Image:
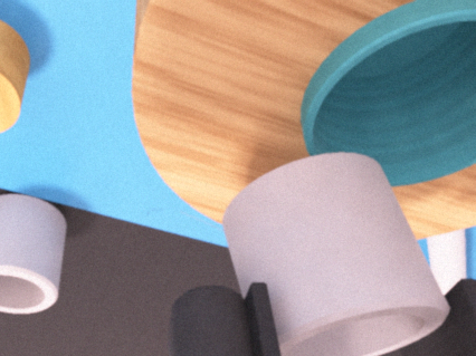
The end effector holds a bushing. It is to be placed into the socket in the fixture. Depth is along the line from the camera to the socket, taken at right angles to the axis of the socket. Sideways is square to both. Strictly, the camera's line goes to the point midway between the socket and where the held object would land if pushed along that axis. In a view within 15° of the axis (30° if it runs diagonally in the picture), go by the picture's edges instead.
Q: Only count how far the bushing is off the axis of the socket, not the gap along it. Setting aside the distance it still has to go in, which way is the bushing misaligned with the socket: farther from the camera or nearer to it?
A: Farther
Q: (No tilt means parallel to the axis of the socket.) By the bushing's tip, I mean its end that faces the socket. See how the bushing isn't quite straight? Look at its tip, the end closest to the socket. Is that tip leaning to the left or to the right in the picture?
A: Left
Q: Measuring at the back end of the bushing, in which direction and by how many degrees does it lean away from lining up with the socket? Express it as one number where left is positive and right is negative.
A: -8°
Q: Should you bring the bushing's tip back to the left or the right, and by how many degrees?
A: The right, 8°
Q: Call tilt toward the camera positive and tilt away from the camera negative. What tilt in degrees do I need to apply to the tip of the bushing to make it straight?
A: -9°
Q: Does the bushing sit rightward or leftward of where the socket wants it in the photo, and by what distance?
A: Leftward, 19.5 mm
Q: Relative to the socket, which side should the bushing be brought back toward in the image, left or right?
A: Right
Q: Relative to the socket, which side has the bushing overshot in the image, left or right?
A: Left
